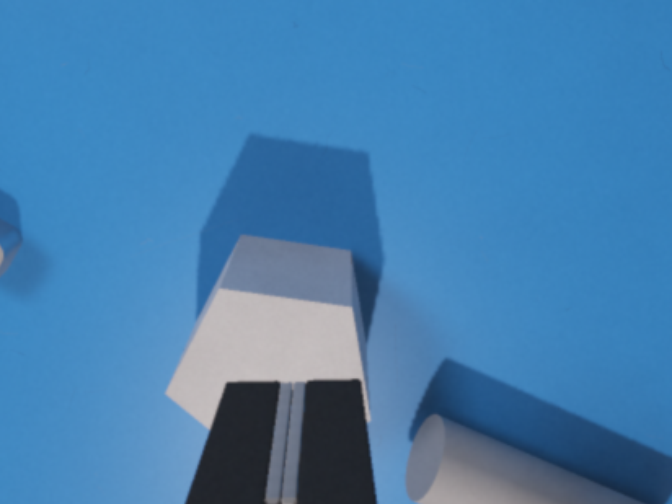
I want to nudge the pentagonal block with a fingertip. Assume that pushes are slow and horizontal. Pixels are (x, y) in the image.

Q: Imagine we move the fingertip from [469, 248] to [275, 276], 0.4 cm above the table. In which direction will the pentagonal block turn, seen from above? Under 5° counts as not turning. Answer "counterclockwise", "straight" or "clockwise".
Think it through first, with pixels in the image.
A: In the image, it goes mostly left.
The center of mass is at [280, 341]. Projected to the push's height, it's at [284, 316].
The push's line passes above the center of mass.
Pushing left, above the center of mass, turns it counterclockwise.
Answer: counterclockwise
